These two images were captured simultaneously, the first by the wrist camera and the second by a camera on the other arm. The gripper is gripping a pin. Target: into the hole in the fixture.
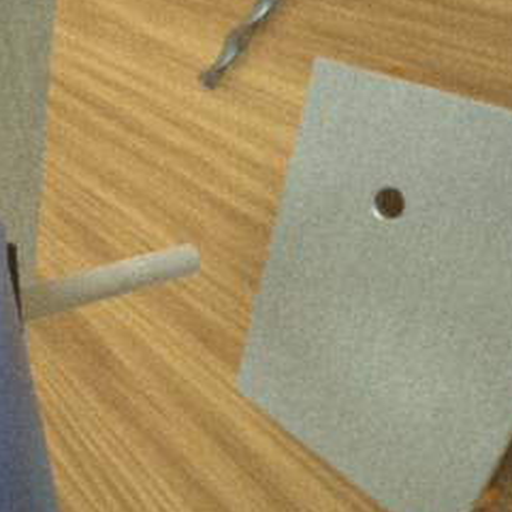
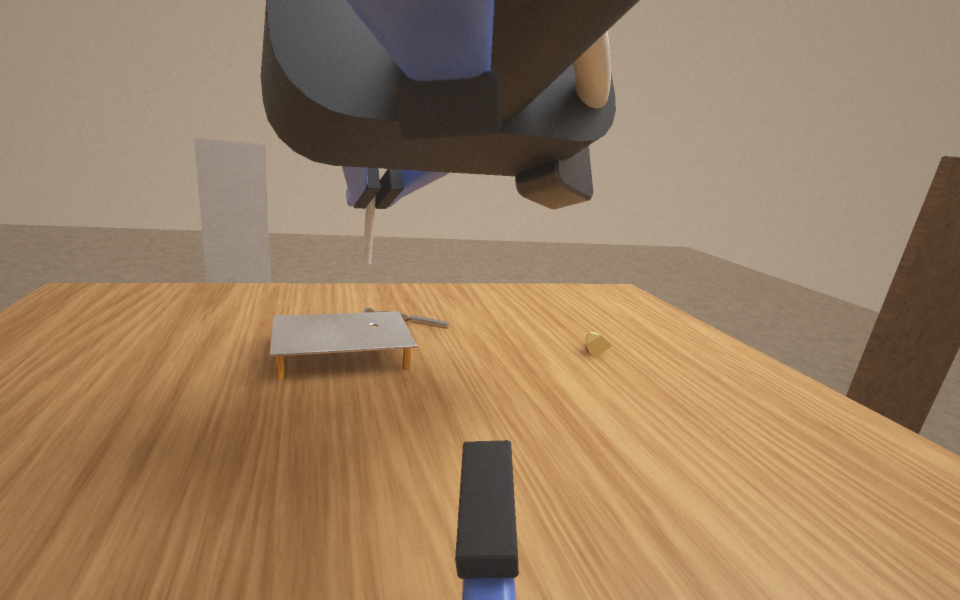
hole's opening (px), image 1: (387, 204)
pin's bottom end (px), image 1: (189, 259)
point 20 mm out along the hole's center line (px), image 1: (316, 224)
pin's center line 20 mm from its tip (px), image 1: (103, 282)
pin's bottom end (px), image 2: (366, 263)
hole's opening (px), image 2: (373, 325)
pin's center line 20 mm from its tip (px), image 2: (368, 234)
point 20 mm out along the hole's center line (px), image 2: (374, 298)
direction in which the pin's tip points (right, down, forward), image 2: [-0.15, 0.93, 0.33]
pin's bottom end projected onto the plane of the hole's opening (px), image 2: (364, 321)
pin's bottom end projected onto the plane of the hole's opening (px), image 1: (349, 213)
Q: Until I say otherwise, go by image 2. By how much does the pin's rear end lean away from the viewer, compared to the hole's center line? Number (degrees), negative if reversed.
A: -1
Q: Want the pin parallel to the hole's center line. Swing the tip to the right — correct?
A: yes
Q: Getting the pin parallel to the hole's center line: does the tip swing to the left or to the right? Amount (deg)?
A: 2° right
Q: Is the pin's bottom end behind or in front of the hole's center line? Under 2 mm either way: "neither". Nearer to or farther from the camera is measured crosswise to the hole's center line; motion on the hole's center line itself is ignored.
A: behind
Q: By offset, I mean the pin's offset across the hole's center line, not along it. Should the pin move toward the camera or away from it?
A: toward
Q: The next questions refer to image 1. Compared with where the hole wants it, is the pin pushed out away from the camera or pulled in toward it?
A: Pushed out
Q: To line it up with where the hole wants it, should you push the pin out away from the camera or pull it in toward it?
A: Pull in
